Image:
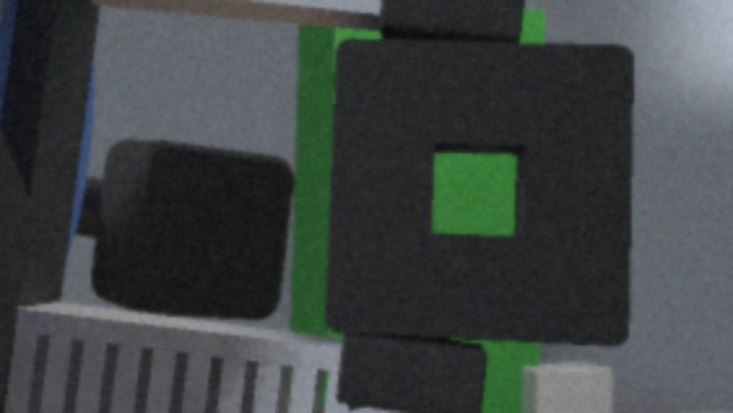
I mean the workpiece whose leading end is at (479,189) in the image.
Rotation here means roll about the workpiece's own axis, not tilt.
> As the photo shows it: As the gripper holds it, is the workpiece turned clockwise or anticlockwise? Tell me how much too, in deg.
4 degrees anticlockwise
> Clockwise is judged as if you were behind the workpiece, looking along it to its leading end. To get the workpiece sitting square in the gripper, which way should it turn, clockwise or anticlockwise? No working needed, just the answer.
anticlockwise
